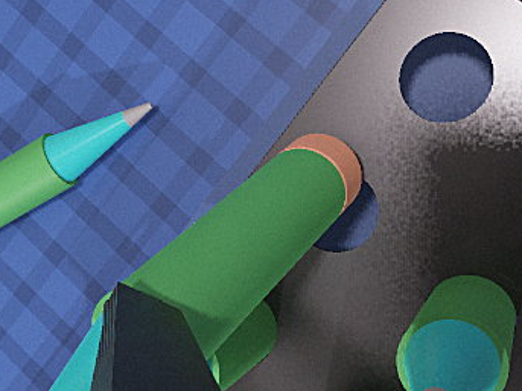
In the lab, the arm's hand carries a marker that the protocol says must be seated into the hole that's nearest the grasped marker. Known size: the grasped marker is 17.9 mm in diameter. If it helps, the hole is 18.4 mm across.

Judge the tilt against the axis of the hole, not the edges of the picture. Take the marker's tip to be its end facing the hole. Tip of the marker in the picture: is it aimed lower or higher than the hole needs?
higher

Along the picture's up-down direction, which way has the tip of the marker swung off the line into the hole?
Upward

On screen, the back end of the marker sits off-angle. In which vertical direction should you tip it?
Up

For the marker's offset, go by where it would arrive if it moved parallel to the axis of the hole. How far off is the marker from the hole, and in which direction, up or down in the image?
8.6 mm up

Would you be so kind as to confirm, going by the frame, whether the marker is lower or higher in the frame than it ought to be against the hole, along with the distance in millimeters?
Higher, 8.6 mm

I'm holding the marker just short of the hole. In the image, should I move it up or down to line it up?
down

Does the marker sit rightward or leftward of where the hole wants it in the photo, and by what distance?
Leftward, 2.1 mm

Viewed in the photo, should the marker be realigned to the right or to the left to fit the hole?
Right

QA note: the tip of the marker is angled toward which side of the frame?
Right
